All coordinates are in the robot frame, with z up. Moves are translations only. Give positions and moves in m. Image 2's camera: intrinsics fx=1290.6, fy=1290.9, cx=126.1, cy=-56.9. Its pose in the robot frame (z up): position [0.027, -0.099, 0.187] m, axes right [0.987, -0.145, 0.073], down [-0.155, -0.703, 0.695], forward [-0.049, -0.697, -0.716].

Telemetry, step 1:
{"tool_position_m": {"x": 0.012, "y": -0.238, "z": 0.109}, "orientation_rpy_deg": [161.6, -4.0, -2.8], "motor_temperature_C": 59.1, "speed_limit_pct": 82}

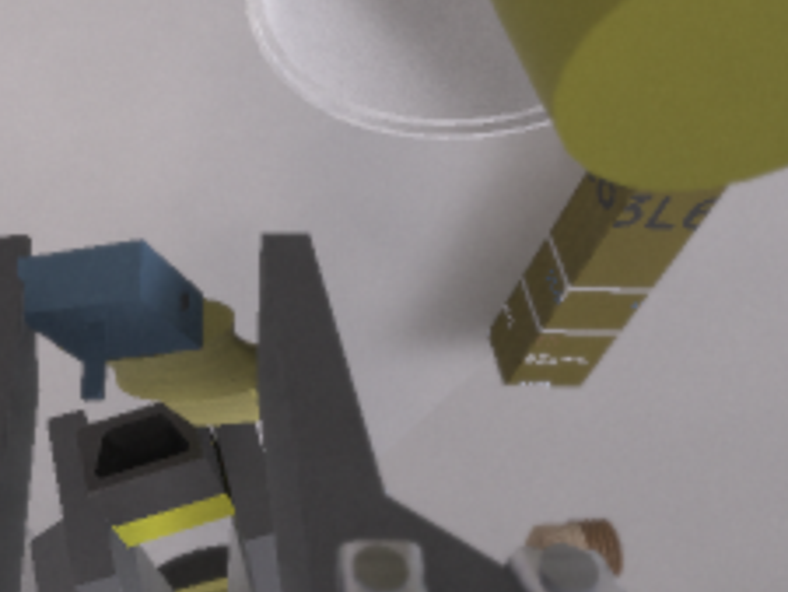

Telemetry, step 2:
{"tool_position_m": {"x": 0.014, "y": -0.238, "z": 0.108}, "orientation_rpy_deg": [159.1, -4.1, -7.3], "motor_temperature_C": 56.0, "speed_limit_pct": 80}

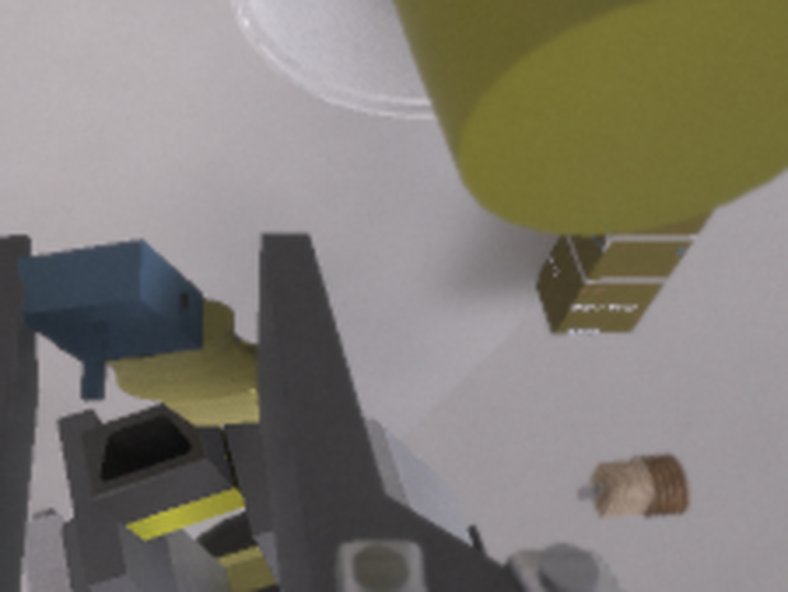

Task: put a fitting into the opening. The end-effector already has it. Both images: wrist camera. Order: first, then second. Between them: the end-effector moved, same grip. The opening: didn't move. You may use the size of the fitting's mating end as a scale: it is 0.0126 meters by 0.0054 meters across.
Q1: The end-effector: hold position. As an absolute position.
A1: {"x": 0.014, "y": -0.238, "z": 0.108}
